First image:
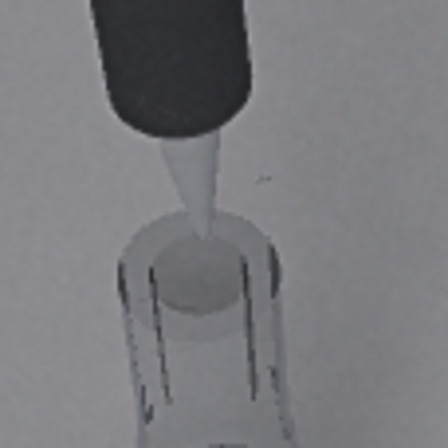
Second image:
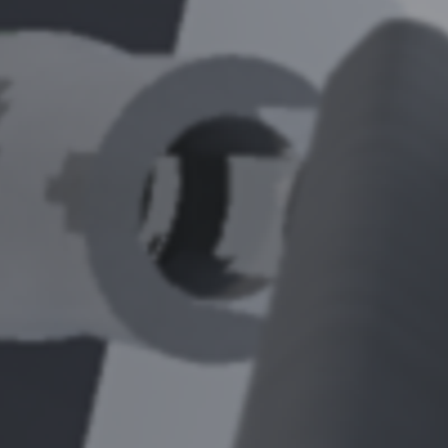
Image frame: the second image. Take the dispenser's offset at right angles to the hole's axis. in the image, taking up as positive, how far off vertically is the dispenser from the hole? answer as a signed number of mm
+1 mm

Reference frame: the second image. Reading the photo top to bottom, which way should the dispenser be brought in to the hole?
Toward the bottom
